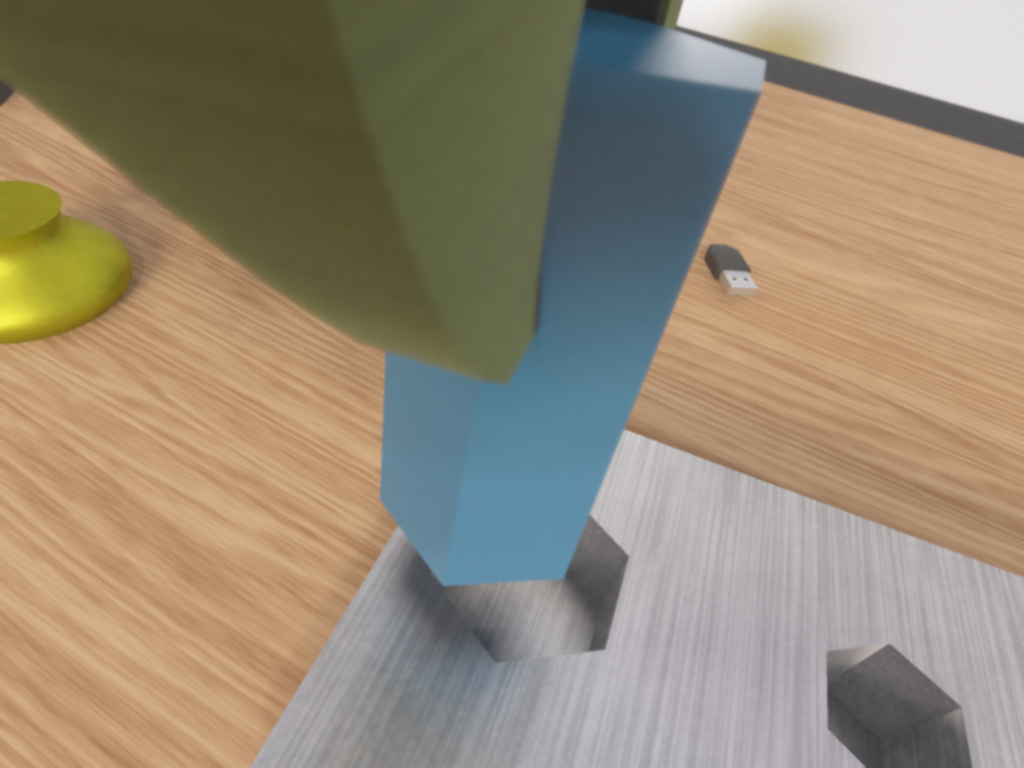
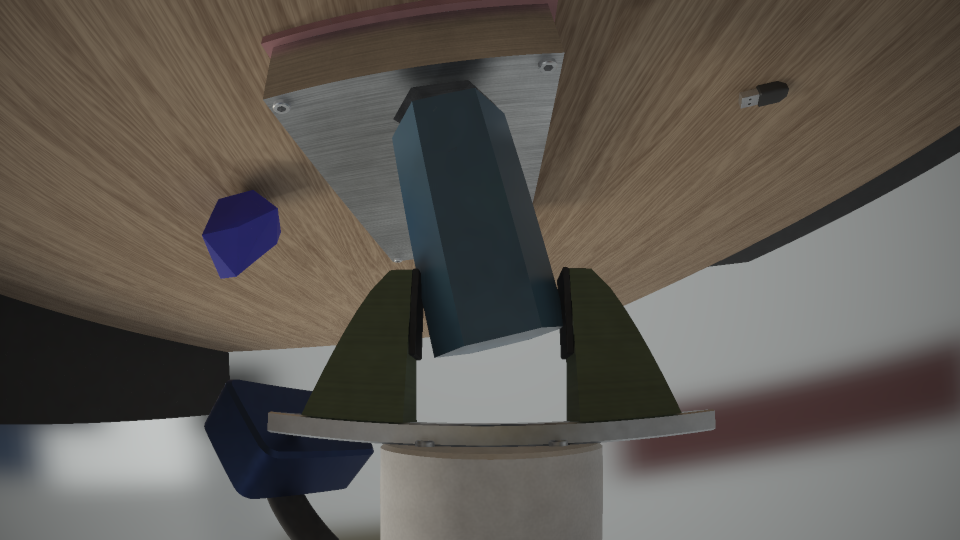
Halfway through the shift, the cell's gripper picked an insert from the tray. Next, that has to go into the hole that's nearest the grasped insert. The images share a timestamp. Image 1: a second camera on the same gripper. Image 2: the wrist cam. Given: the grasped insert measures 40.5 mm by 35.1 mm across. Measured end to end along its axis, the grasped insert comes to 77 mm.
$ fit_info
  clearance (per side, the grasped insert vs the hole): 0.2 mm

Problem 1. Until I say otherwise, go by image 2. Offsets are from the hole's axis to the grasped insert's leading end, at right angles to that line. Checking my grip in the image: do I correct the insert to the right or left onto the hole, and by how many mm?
Left, 0.9 mm
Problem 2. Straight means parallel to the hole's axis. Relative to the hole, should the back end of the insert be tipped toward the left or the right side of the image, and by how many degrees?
Toward the left side, 6 degrees
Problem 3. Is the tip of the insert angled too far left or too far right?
Too far left
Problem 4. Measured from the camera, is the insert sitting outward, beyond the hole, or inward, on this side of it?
Inward
